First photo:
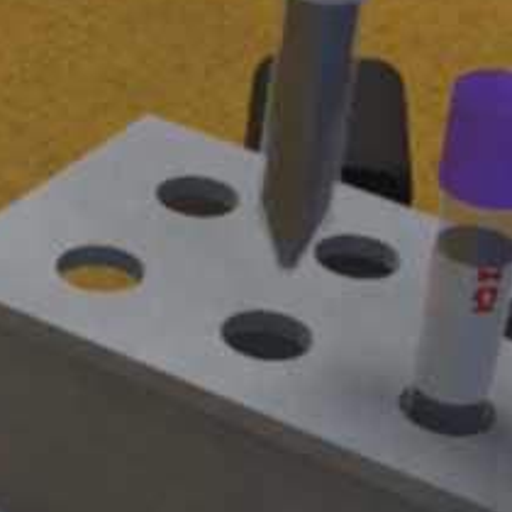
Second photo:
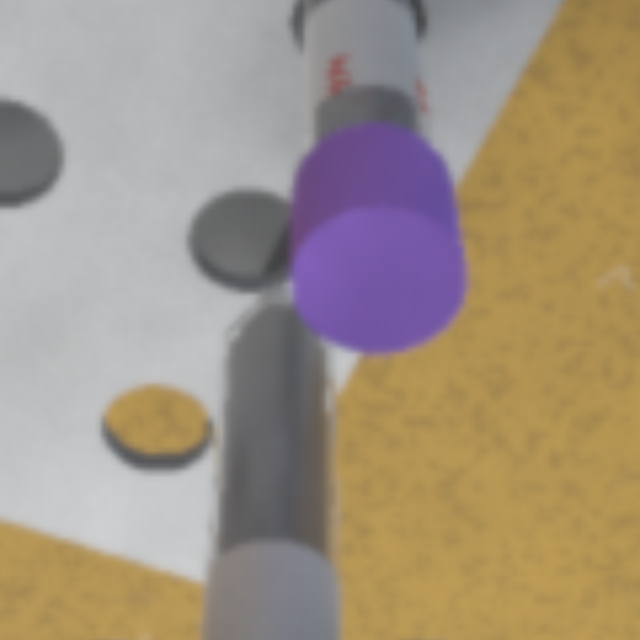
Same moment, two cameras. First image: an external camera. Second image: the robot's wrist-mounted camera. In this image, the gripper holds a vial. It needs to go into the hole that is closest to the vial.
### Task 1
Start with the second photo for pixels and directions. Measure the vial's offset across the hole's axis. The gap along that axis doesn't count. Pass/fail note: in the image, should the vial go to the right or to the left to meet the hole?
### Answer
To the left
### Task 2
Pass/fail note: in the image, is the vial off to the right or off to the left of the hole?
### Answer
Off to the right
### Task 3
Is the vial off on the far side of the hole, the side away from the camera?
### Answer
No
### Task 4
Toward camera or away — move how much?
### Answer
1.5 mm away from the camera.
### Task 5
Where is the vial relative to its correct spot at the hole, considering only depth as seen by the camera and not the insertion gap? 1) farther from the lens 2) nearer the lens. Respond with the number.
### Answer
2
